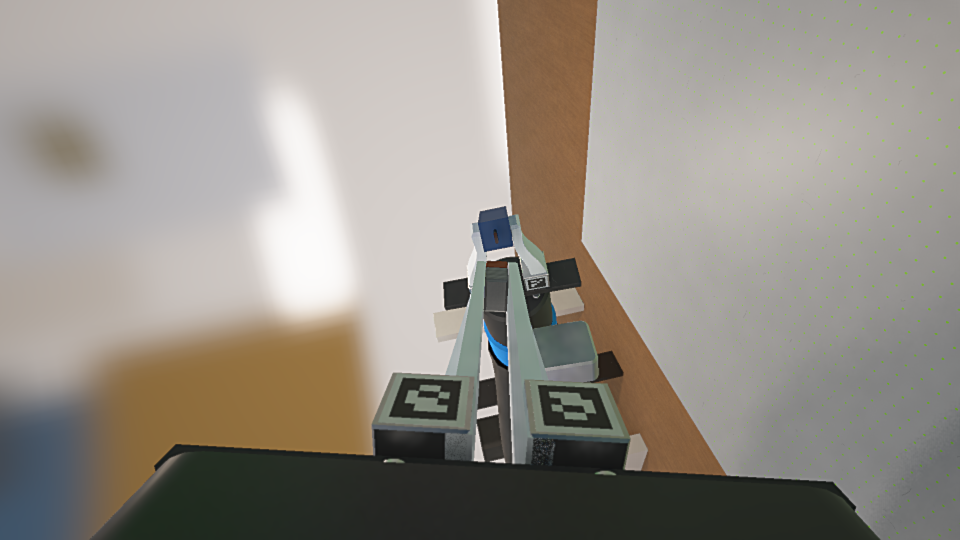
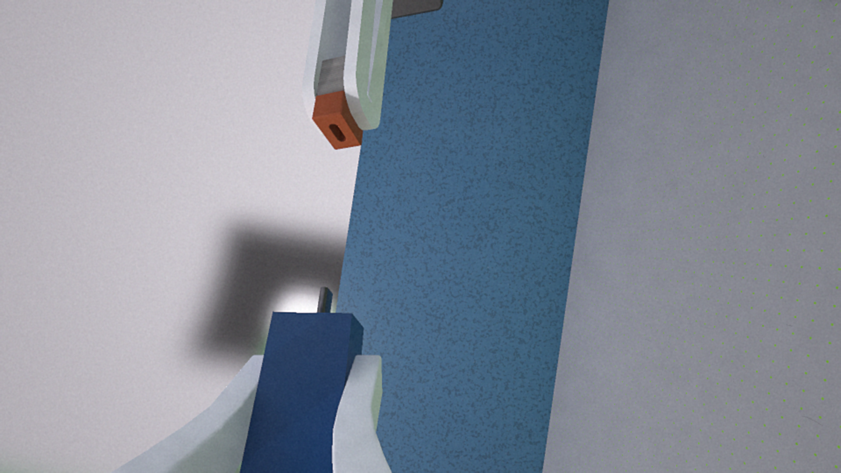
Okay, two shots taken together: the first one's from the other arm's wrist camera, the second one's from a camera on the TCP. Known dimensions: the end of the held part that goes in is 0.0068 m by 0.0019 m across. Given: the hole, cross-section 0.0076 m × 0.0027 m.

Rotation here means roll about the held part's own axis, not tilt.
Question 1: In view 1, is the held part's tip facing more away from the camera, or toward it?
Toward
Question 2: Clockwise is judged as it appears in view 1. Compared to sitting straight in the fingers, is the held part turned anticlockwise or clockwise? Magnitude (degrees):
0°
